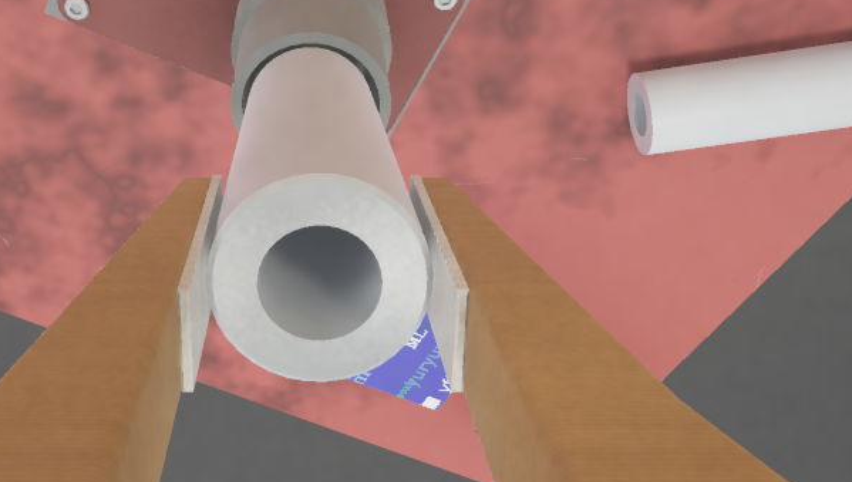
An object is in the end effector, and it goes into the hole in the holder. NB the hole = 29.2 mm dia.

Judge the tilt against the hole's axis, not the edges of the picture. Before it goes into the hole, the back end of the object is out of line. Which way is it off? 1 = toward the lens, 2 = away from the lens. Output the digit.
1

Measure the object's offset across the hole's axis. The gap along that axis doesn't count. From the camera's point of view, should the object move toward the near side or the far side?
Toward the far side.
